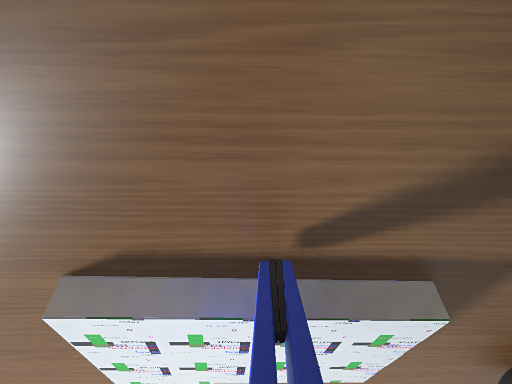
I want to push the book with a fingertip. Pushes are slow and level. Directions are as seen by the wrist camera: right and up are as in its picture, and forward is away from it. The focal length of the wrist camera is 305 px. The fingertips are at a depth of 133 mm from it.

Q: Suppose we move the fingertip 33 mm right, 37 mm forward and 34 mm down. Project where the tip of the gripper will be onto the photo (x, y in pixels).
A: [329, 311]

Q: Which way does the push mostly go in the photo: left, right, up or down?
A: right

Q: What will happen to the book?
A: It slides, and turns clockwise by about 15° (seen from above).

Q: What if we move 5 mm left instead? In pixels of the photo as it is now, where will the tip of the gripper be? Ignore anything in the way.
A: [261, 266]

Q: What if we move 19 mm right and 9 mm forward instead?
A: [313, 262]

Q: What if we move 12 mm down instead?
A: [274, 293]
